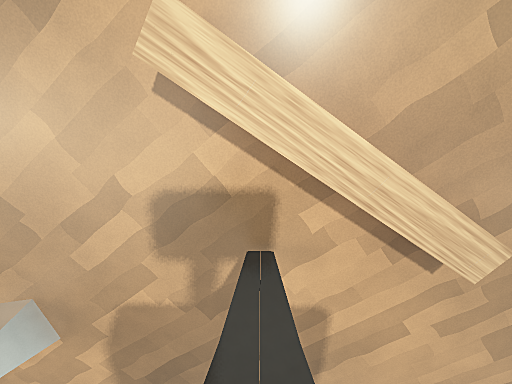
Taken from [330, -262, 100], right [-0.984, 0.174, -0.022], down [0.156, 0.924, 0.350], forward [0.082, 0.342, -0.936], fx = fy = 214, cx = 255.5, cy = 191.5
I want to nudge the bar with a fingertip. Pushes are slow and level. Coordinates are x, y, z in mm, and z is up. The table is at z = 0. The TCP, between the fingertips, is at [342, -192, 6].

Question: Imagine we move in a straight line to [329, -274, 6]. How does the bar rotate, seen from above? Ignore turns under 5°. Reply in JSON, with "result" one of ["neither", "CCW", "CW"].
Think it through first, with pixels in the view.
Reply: The push goes from [260, 254] to [257, 78].
In the view, it goes mostly up.
The center of mass is at [342, 162].
The push's line passes left of the center of mass.
Pushing up, left of the center of mass, turns it clockwise.
Answer: {"result": "CW"}
